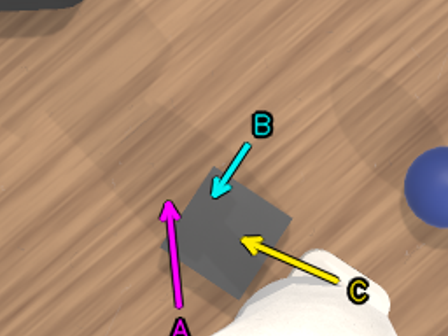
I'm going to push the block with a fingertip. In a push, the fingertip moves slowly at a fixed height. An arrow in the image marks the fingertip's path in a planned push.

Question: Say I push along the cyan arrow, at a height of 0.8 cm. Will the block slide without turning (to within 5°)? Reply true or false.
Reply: false

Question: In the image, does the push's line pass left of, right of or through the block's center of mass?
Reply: Left of it

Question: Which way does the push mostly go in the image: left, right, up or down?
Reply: down

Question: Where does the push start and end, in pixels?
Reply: From (247, 145) to (214, 194)
